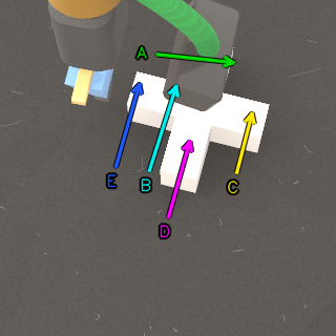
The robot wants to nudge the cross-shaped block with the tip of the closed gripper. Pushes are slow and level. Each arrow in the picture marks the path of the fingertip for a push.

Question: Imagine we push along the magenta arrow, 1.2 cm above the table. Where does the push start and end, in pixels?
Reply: From (168, 217) to (189, 141)

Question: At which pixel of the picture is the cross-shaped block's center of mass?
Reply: (197, 112)

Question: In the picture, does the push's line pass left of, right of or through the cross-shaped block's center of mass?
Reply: Through it

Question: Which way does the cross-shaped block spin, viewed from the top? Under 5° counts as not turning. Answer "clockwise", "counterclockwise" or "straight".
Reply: straight
